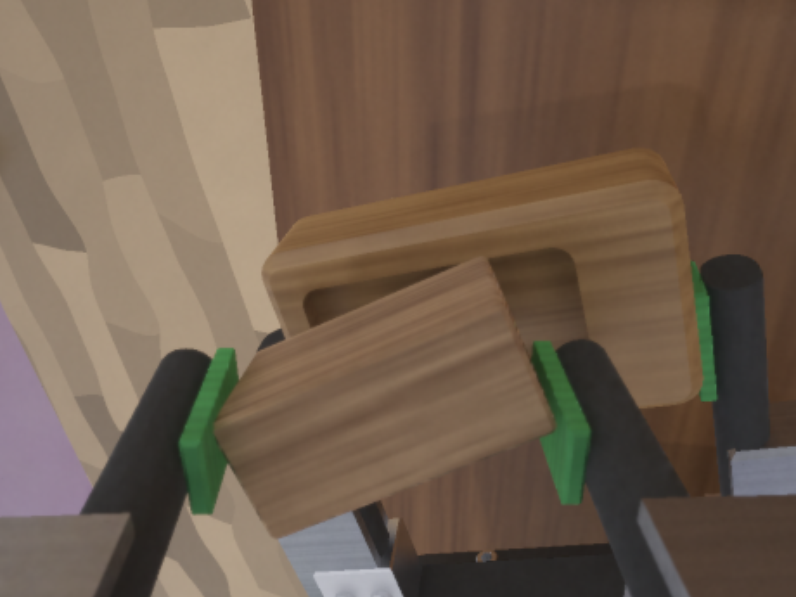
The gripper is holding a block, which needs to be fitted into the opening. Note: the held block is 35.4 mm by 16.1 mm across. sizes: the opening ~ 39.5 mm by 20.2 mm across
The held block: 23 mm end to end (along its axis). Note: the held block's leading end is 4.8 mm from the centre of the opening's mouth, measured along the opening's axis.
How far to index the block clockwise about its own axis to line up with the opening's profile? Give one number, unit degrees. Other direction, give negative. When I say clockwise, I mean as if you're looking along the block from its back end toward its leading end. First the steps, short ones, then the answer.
Across its leading end, its midline runs from [283, 398] to [503, 306]
Matched to the opening, that would run from [275, 380] to [509, 326]
So it's rolled about 10° counterclockwise
Final answer: +10

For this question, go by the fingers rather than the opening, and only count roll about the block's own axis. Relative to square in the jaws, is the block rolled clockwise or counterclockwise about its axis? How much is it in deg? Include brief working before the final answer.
Across its leading end, its midline runs from [283, 398] to [503, 306]
Square in the fingers, that would run from [270, 354] to [512, 353]
So it's rolled about 24° counterclockwise
Final answer: Counterclockwise, 24°

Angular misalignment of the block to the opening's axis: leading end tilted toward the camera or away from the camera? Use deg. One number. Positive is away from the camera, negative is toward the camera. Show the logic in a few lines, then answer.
Leading end at [390, 353]
20 mm back along its center line: [383, 416]
If it were straight, that would be at [358, 446]
The difference has a component of 31.9 px toward the camera
At about 6.69 px/mm, that's 31.9 / 6.69 = 4.8 mm
Its back end leans asin(4.8 / 20) = 14° that way, so its leading end points away from the camera
Final answer: +14

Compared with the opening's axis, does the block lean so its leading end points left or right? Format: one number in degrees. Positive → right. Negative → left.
-5

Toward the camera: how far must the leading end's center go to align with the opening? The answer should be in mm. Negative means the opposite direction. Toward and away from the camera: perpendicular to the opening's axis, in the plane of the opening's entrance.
+3.1

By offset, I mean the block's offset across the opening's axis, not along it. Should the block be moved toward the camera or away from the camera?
toward the camera

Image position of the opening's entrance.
[444, 331]

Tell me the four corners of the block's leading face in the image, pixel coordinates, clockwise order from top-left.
[259, 354], [482, 258], [523, 353], [306, 441]

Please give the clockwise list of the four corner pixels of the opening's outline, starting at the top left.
[297, 292], [571, 243], [595, 371], [339, 404]

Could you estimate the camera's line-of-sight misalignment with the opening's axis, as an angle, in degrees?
32°

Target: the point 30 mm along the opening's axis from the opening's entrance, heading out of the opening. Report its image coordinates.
[410, 474]

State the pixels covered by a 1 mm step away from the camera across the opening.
5.9

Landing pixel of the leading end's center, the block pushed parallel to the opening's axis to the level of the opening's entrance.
[396, 336]

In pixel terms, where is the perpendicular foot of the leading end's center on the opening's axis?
[440, 349]
